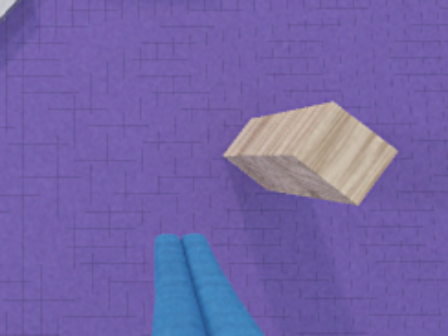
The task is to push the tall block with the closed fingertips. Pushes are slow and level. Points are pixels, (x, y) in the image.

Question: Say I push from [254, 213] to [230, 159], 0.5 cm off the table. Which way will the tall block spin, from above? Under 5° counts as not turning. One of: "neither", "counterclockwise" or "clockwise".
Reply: clockwise
